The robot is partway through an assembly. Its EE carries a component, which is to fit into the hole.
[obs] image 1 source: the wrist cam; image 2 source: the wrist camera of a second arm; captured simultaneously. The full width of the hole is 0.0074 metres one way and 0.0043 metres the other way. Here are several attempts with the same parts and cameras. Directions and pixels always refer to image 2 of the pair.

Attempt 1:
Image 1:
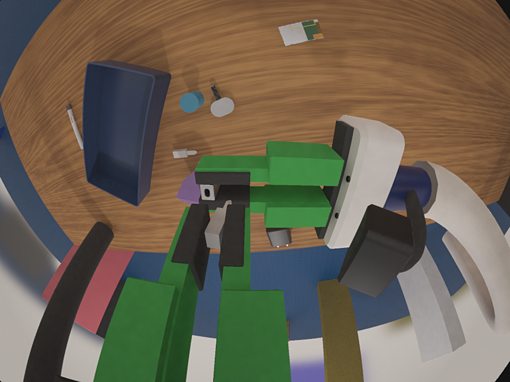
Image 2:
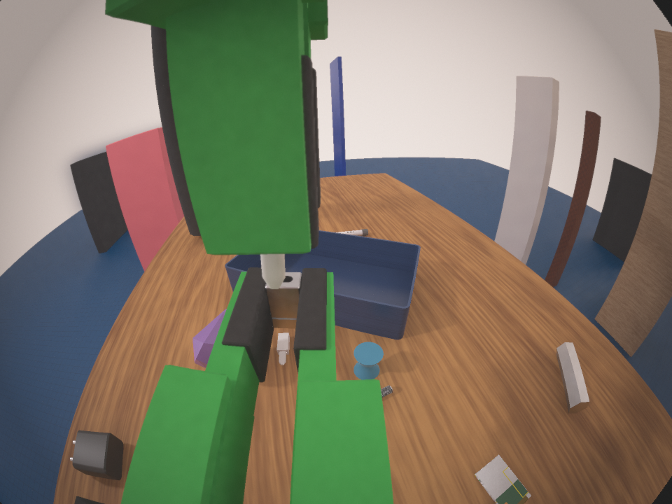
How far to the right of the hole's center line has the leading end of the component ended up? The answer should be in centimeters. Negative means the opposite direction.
-0.3
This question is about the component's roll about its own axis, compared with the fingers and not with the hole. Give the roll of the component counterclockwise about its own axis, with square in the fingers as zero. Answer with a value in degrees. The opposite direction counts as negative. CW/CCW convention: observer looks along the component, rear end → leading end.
-1
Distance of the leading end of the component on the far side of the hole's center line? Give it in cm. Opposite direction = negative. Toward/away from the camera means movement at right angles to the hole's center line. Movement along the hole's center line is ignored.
-1.9
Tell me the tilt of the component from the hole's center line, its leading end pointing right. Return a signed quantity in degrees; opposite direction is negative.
-4
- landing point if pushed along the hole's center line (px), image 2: (278, 313)

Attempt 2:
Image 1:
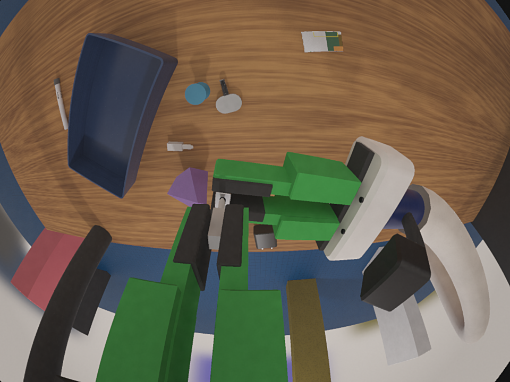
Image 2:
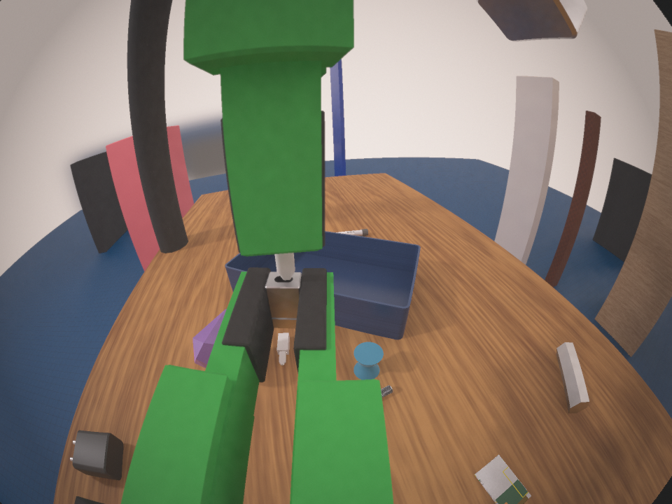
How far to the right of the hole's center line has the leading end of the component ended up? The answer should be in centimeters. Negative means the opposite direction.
+0.1
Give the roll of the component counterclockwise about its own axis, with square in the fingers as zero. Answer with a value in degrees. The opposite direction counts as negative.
-4
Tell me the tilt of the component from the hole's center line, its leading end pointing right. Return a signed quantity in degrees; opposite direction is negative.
0
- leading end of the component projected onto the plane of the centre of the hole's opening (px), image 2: (286, 279)

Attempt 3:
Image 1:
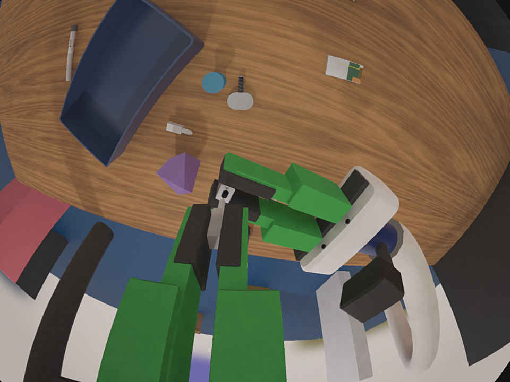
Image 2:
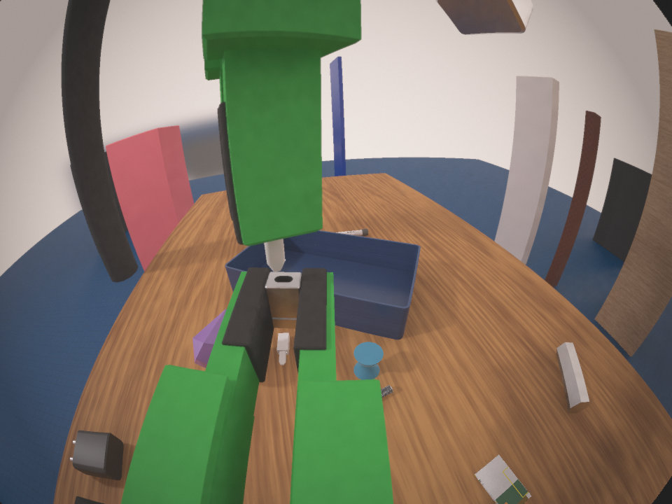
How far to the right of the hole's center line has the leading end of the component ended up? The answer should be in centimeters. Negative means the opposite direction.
-0.2
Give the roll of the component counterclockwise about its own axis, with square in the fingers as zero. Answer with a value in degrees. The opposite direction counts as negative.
0
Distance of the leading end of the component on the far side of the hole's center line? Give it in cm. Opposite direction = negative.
+0.1
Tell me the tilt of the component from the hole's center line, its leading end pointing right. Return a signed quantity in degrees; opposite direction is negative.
0
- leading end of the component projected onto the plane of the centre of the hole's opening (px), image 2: (278, 279)

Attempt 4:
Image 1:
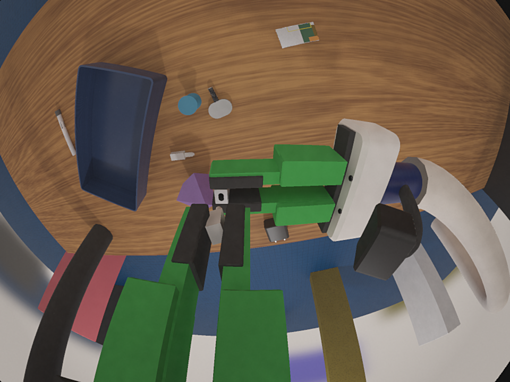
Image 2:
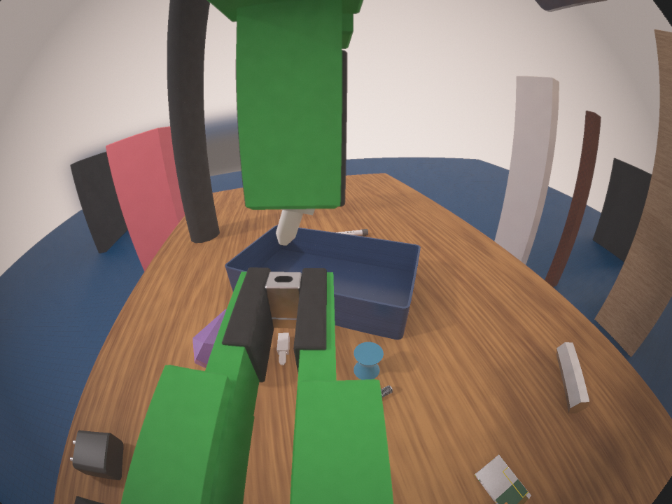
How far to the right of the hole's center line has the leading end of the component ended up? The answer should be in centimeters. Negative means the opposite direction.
+0.1
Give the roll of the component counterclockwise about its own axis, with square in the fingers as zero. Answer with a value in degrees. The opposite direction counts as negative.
+16
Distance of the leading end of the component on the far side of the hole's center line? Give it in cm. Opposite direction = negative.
-0.1
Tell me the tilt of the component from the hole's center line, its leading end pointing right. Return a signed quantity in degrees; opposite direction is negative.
-18
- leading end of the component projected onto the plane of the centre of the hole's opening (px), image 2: (286, 280)

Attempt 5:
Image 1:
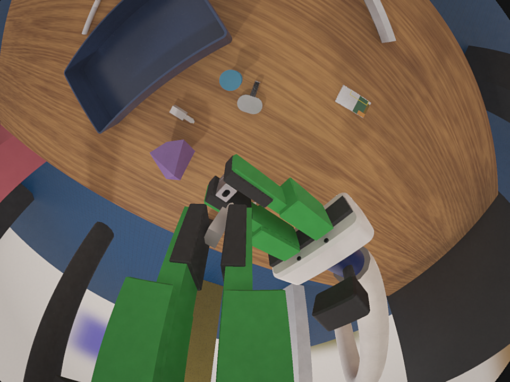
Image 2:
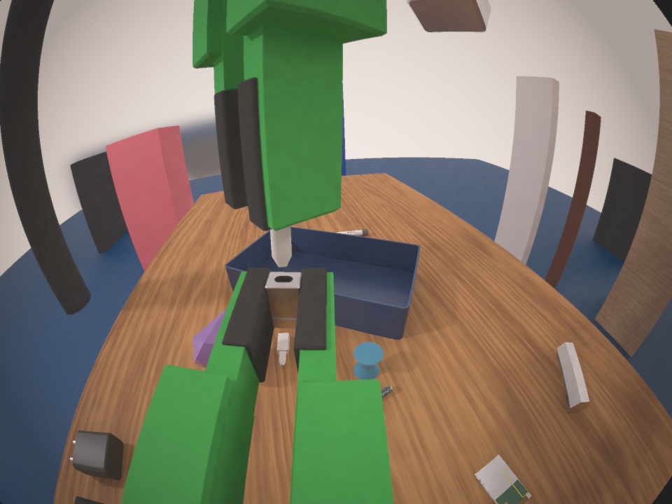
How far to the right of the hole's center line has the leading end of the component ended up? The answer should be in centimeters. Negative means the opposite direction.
0.0
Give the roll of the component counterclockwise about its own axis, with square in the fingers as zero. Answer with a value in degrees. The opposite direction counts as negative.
-25
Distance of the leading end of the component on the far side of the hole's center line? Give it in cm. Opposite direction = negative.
-0.6
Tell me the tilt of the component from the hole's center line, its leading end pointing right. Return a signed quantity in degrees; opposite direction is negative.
-2
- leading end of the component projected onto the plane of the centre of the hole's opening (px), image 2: (285, 287)

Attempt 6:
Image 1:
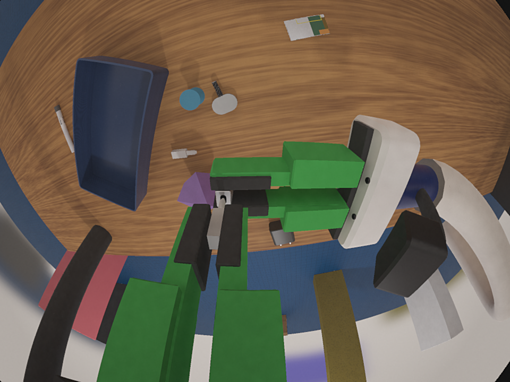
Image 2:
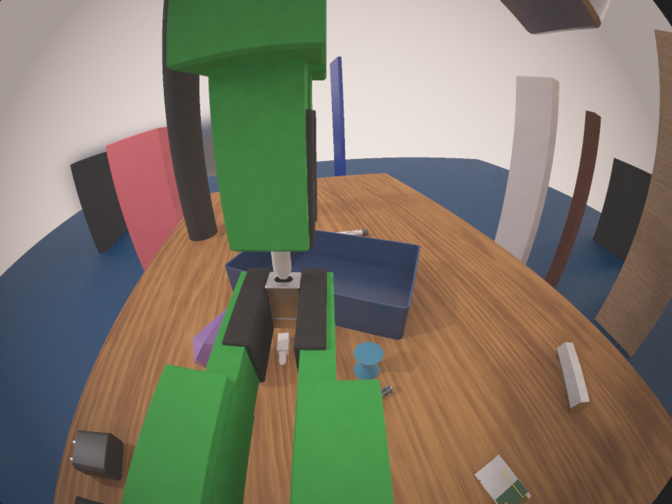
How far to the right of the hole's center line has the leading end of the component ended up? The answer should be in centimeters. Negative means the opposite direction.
0.0
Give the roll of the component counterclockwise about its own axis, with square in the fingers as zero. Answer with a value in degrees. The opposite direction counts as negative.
0
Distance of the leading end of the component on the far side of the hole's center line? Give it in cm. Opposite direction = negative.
0.0
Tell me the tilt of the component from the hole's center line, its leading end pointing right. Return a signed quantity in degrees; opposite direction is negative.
0
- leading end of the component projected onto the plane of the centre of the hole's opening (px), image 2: (283, 279)
